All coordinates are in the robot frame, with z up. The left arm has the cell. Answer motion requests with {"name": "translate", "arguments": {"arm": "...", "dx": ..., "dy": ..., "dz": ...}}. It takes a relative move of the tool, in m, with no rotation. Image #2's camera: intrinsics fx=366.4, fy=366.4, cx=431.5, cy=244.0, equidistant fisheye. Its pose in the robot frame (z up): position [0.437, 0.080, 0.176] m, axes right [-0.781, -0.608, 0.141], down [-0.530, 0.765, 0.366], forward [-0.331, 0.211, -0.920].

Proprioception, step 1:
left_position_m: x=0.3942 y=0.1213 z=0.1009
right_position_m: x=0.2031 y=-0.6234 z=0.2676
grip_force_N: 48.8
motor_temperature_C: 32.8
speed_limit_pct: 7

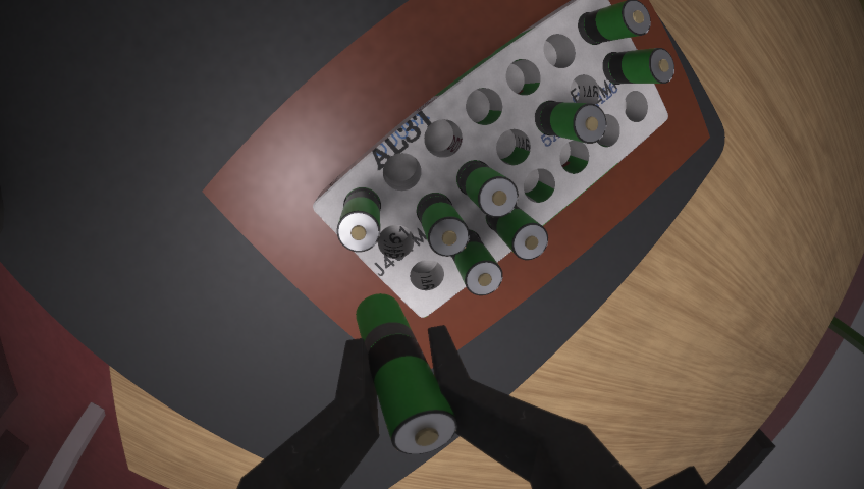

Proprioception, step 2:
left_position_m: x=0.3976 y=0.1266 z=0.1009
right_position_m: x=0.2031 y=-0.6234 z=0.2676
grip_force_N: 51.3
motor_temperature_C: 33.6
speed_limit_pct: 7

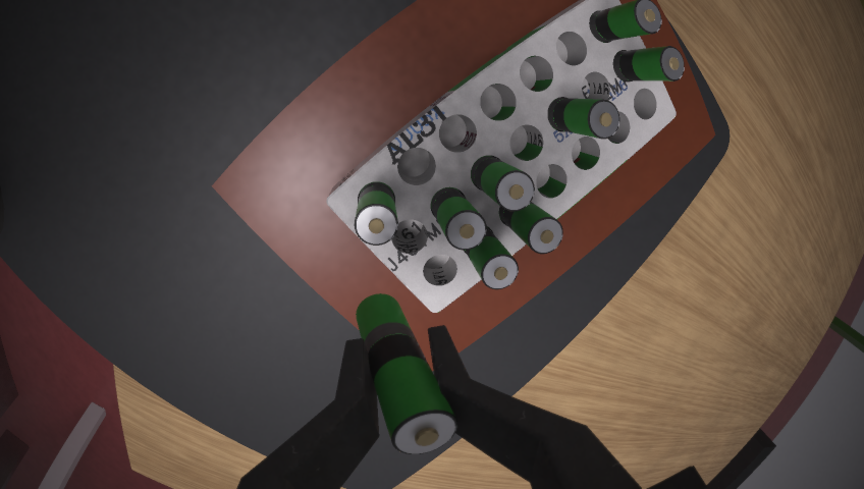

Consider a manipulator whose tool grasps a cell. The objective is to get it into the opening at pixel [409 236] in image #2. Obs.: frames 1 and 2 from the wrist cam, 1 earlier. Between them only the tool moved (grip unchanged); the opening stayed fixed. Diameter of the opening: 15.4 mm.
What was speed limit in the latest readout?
7%
